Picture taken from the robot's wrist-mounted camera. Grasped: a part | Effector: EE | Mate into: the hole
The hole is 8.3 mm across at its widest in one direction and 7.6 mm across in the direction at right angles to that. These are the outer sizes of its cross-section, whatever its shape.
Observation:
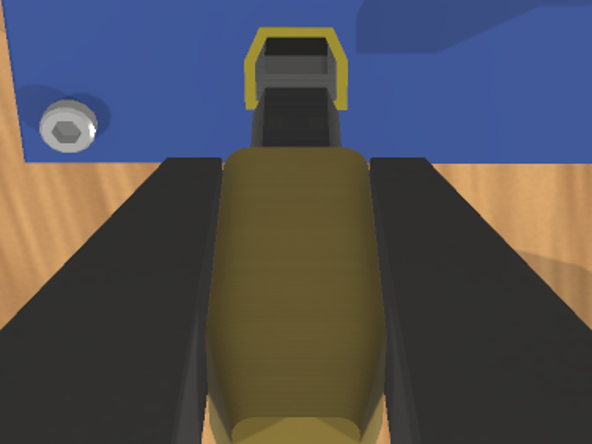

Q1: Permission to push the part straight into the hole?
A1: Yes. It's lined up and straight, so guide it straight in.
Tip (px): (295, 119)
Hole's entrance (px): (296, 69)
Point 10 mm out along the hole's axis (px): (295, 128)
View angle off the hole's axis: 32°
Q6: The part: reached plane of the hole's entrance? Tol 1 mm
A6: No
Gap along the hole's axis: 8.6 mm
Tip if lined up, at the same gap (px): (295, 119)
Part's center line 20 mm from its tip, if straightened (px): (295, 277)
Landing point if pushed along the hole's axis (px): (296, 69)
